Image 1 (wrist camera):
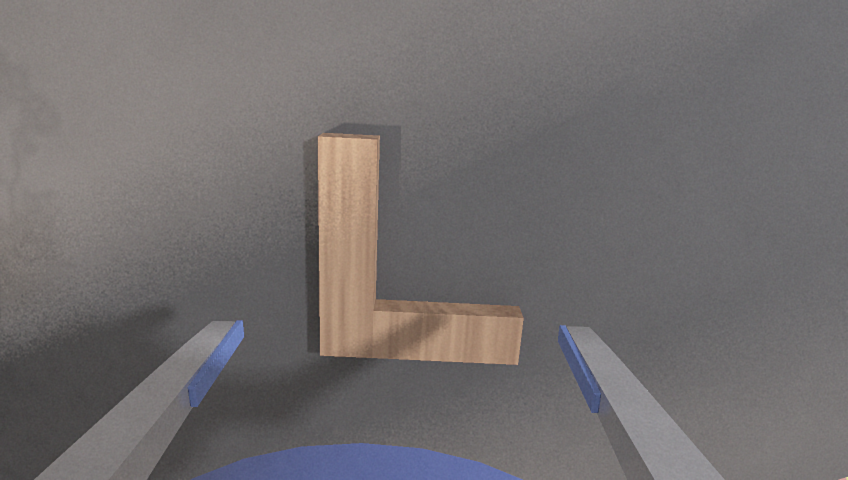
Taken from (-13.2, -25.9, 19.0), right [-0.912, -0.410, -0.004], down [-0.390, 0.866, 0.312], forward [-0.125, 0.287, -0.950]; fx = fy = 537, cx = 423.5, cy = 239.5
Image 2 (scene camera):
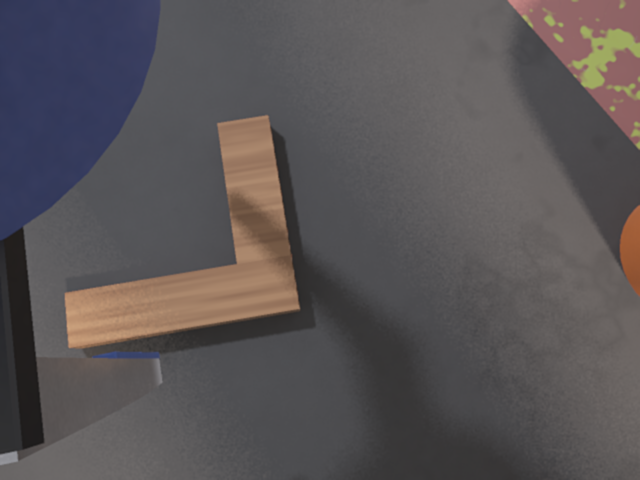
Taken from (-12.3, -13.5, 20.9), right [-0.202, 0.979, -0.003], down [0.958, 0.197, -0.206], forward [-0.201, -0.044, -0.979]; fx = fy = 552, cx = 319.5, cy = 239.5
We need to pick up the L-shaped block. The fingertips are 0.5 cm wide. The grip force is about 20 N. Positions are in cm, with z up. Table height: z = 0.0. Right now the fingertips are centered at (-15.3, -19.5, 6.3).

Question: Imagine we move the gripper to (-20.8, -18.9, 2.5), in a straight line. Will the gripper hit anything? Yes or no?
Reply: No

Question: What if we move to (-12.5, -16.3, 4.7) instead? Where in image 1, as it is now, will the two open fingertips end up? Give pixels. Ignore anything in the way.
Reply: (138, 355) and (412, 360)

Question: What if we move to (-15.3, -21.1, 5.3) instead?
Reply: (273, 263) and (577, 268)

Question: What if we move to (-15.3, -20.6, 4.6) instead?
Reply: (274, 270) and (561, 274)

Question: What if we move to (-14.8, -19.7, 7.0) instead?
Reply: (218, 329) and (551, 334)
